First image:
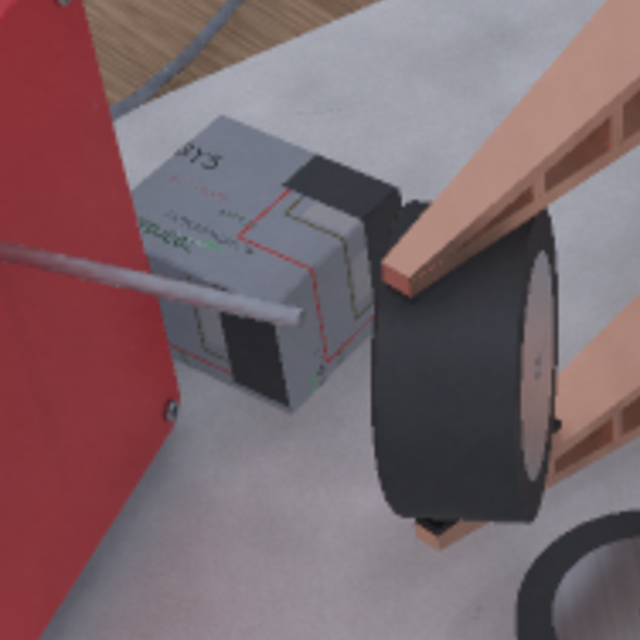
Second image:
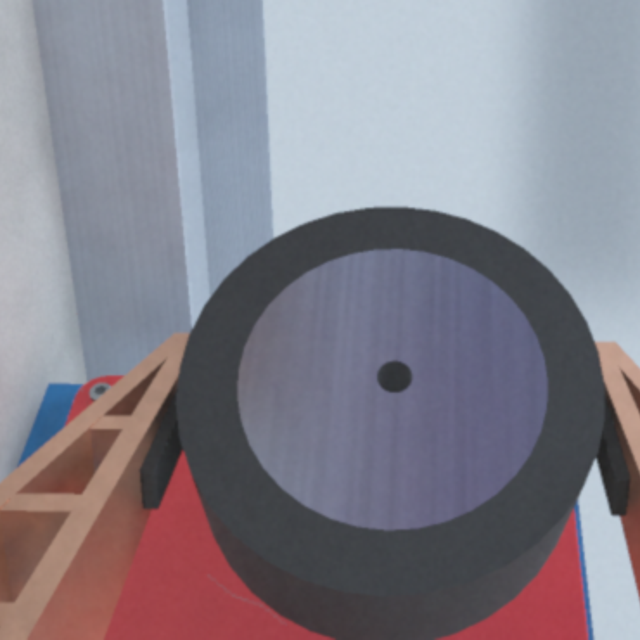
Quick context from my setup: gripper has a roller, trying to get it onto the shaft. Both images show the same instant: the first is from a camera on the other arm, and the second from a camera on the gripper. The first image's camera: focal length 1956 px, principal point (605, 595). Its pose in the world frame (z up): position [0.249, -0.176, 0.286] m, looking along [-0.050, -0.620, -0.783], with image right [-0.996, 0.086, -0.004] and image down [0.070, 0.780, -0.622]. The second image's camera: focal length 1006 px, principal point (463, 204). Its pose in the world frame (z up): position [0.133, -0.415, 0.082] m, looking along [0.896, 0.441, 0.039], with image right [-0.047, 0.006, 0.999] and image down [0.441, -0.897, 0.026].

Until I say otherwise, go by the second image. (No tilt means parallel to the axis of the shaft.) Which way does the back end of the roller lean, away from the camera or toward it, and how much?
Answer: Toward the camera, 12.2 degrees.
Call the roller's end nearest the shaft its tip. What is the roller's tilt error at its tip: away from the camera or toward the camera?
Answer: The tip is off by 12.2° away from the camera.
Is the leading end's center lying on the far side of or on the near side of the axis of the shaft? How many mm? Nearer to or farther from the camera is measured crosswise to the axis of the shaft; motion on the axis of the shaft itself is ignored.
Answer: 0 mm
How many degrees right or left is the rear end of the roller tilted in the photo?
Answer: 1.6° right.
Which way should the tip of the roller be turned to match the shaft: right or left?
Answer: Right
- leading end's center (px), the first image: (403, 360)
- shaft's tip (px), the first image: (301, 319)
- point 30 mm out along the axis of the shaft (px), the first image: (490, 362)
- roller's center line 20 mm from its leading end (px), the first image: (536, 366)
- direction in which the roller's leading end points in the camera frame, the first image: [-0.99, -0.06, 0.09]
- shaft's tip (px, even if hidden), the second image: (420, 518)
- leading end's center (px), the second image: (390, 450)
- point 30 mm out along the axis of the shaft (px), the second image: (424, 378)
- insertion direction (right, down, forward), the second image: [-0.05, 0.76, 0.65]
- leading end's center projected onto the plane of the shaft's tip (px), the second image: (391, 519)
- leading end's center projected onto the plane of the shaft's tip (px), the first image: (305, 337)
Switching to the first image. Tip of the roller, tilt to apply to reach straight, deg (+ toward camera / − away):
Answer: -7.0°
